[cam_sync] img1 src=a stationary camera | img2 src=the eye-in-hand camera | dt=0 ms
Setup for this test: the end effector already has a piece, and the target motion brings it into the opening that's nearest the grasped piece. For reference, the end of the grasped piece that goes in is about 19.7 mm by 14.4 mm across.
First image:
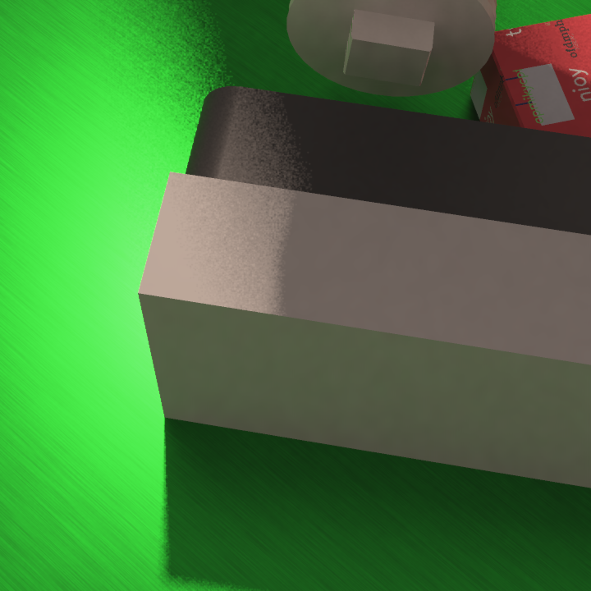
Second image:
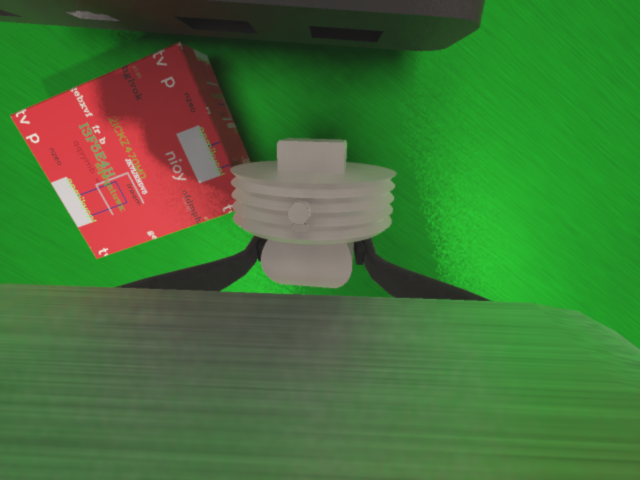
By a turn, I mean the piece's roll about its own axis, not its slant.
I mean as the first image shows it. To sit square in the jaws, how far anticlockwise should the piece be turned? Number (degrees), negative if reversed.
5
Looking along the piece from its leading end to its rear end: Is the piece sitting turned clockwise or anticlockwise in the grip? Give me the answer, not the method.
Clockwise
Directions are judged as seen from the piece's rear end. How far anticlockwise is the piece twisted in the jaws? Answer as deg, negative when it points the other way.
5
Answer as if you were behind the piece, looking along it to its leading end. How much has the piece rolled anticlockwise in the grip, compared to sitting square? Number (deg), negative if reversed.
5
